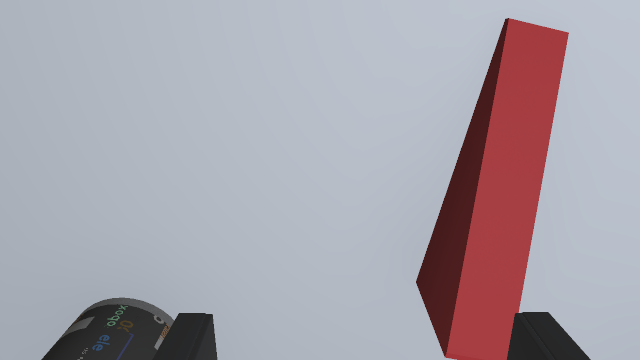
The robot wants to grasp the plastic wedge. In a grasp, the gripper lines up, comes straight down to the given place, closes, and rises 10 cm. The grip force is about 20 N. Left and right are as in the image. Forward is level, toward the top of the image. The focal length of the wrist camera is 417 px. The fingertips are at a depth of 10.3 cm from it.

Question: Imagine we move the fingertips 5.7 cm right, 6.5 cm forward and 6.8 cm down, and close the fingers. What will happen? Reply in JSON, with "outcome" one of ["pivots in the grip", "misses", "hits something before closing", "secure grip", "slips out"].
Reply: {"outcome": "secure grip"}

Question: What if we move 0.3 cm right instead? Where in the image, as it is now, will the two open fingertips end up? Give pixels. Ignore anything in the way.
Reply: [228, 347] and [519, 346]

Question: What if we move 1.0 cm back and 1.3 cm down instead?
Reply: [229, 342] and [482, 341]

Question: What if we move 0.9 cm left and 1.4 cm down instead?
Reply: [197, 312] and [455, 311]
